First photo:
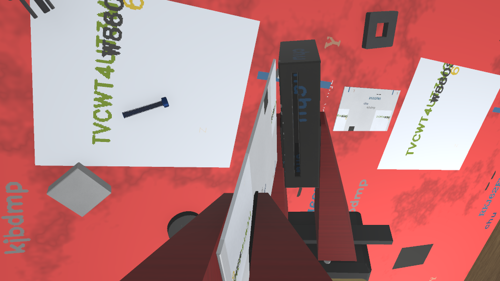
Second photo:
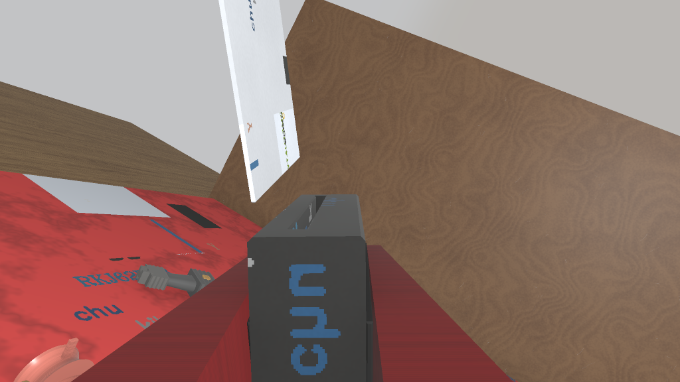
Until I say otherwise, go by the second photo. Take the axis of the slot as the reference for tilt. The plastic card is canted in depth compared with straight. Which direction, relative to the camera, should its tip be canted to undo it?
Toward the camera

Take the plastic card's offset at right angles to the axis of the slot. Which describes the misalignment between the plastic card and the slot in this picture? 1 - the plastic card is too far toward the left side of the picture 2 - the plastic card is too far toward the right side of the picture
1

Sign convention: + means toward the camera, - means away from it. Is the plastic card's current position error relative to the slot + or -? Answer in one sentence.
The error is -.

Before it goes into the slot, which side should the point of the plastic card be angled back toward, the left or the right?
It should be angled back toward the left.
